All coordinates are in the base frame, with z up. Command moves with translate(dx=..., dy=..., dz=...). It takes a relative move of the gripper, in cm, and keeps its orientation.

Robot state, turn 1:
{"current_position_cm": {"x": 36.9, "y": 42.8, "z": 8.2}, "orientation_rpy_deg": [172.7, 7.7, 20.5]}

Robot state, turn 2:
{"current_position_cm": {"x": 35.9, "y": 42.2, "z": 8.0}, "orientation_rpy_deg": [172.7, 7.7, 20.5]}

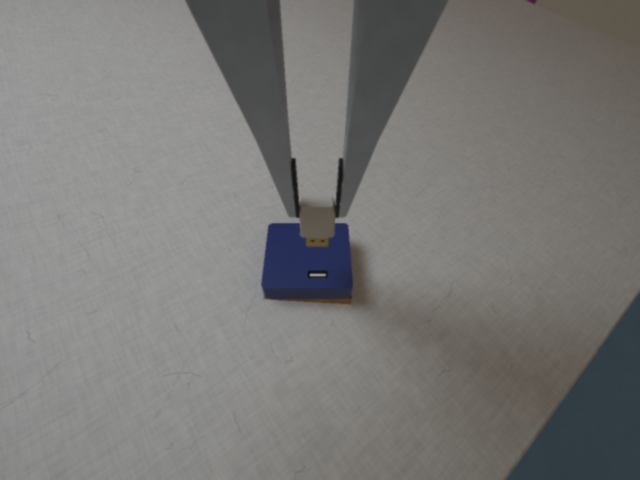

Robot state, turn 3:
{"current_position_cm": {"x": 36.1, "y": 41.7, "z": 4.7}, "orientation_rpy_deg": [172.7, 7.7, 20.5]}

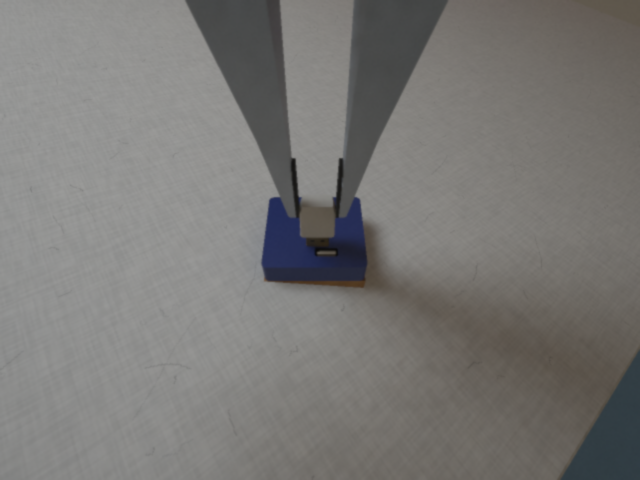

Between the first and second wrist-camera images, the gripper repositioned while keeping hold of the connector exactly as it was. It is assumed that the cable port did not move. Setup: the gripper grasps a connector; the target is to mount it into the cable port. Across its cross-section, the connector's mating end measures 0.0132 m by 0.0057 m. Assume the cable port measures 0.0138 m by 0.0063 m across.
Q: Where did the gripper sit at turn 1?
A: {"x": 36.9, "y": 42.8, "z": 8.2}
